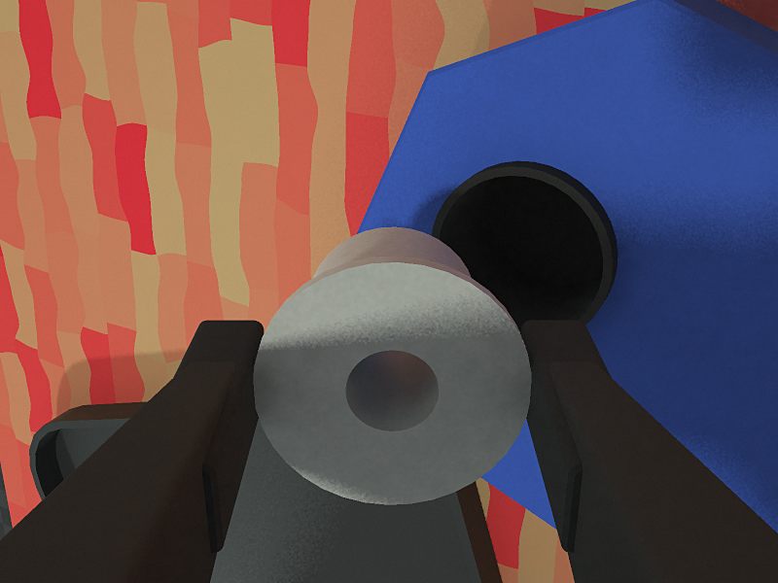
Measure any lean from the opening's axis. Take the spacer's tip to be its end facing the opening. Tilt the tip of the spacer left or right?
Right

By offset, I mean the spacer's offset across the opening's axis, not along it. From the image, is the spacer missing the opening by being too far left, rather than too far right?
Yes

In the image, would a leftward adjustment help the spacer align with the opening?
No

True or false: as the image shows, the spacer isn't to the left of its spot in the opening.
False
